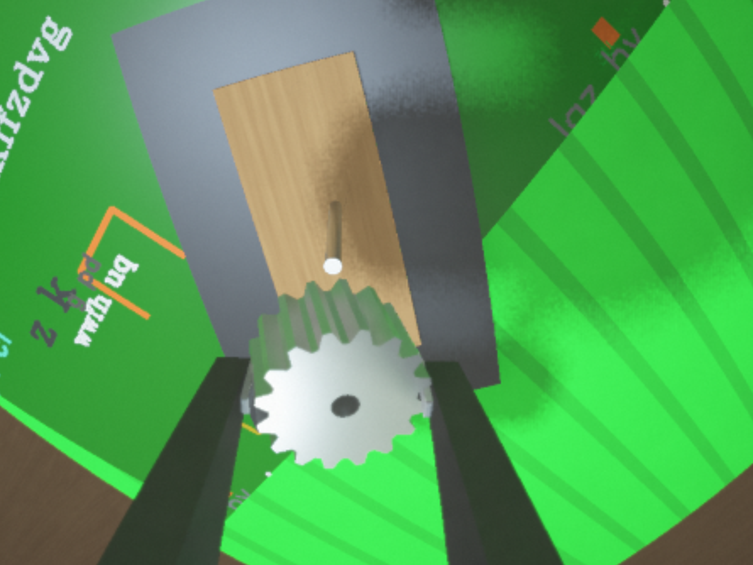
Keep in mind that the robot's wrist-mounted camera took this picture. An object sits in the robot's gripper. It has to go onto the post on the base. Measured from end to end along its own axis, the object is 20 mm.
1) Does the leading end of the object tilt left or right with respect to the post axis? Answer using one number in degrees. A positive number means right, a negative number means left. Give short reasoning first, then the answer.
Leading end at [327, 348]
20 mm back along its center line: [345, 405]
If it were straight, that would be at [324, 404]
The difference has a component of 20.9 px right
At about 5.28 px/mm, that's 20.9 / 5.28 = 4.0 mm
Its back end leans asin(4.0 / 20) = 12° that way, so its leading end points left
=> -12
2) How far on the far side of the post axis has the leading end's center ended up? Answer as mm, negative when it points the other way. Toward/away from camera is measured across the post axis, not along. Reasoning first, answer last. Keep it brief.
Leading end at [327, 348], post at [332, 266]
Gap along the axis ≈ 59.1 mm
Pushed straight on, it lands at [332, 246]
Its miss has a component of 20.0 px closer to the camera
Scale that way ≈ 2.89 px/mm
Offset = 20.0 / 2.89 = 6.9 mm
=> -6.9
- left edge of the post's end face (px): [324, 266]
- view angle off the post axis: 24°
